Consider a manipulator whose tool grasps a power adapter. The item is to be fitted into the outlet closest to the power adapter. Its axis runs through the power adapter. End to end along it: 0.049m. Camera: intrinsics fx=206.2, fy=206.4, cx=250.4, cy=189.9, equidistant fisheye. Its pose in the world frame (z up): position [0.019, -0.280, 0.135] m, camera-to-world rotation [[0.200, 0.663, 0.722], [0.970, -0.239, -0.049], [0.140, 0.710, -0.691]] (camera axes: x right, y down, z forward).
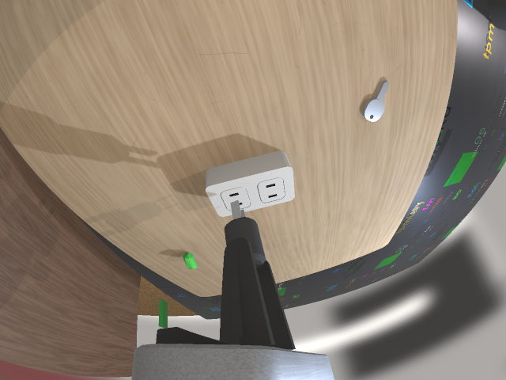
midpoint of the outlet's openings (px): [236, 199]
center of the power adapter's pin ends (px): [237, 206]
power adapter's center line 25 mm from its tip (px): [242, 233]
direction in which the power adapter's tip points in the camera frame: [-0.18, -0.73, 0.66]
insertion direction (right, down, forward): [-0.14, -0.71, 0.69]
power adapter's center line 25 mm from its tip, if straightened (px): [240, 233]
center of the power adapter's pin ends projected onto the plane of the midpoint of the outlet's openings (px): [236, 195]
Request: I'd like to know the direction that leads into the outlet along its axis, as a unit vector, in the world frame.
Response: [0.00, 0.00, -1.00]
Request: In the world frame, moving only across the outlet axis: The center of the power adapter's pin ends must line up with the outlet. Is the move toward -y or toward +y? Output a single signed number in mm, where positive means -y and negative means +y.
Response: 1.2
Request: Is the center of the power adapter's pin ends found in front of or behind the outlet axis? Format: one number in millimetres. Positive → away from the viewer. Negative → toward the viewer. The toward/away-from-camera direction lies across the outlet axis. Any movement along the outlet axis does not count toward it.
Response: -4.8
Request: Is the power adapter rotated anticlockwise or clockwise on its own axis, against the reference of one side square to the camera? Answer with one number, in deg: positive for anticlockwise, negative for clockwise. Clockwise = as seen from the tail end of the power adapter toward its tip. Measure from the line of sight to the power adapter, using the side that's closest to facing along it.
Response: 13.7
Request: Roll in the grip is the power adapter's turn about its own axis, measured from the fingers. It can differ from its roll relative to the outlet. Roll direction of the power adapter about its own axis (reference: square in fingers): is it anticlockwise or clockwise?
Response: clockwise
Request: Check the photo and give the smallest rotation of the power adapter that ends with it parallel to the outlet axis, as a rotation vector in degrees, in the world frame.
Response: [2, -2, 0]
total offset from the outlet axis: 4.9 mm
